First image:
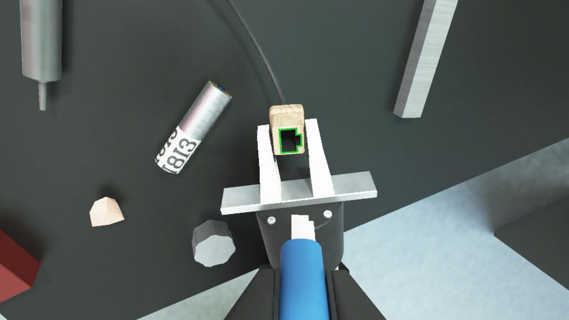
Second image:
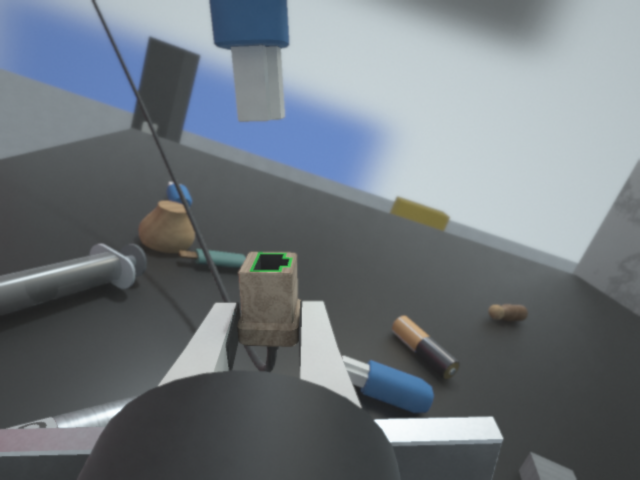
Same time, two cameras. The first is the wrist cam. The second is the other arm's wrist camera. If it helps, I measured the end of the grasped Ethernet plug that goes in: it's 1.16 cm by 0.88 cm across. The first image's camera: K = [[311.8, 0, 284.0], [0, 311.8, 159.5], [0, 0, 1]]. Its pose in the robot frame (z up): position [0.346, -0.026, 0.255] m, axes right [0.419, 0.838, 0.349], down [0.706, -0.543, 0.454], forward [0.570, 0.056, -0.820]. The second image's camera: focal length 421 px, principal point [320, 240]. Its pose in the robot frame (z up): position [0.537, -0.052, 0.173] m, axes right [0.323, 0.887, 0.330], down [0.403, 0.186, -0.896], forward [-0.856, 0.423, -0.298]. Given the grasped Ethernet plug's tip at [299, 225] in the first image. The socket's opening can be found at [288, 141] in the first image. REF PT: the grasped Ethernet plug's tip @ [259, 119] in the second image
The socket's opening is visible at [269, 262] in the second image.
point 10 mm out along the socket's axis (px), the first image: [289, 151]
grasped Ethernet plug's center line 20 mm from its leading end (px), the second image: [251, 21]
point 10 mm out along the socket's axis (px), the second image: [267, 230]
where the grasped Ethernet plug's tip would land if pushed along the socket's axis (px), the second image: [267, 285]
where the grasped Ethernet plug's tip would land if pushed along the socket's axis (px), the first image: [294, 166]
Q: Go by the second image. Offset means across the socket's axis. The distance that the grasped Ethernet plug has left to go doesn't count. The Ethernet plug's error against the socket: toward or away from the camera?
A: Toward
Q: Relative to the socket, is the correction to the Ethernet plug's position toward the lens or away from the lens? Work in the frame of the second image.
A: Away from the lens
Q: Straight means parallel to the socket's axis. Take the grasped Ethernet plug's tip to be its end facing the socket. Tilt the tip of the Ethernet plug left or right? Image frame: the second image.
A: Left
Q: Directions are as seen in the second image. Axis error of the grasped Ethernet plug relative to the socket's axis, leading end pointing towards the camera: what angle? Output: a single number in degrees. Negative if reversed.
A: 0
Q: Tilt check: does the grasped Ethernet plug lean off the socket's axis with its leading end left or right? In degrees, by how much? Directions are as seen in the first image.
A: right, 2°
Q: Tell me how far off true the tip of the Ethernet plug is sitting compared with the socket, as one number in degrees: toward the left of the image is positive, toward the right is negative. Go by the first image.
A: -2°
